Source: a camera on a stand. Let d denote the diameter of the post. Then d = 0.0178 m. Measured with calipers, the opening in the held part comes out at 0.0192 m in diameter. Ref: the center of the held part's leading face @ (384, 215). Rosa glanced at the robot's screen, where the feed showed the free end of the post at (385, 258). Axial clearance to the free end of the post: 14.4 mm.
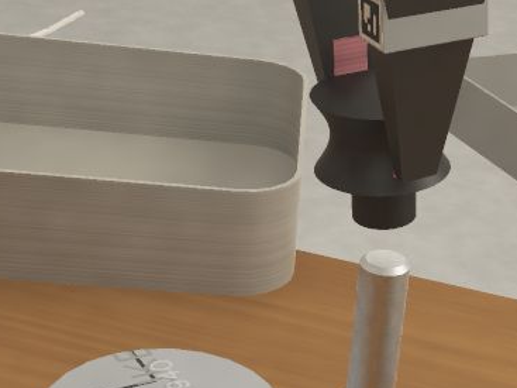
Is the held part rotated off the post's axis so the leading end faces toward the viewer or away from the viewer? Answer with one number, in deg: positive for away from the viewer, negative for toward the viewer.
1
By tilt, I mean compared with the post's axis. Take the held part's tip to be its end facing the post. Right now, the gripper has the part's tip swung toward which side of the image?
Right
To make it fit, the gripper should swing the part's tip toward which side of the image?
Left
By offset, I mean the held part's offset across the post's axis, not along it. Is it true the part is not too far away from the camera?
No
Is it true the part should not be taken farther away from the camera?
Yes
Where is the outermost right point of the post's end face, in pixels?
(405, 260)
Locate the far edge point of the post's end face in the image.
(386, 249)
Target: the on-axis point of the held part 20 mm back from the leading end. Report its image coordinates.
(382, 163)
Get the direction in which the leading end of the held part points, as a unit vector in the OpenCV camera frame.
[-0.02, 0.88, 0.48]
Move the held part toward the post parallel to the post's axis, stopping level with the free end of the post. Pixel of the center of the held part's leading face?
(380, 252)
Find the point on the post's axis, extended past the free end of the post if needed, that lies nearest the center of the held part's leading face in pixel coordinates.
(389, 221)
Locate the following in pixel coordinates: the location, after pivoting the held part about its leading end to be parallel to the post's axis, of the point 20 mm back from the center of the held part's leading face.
(390, 163)
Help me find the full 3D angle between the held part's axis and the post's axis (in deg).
8
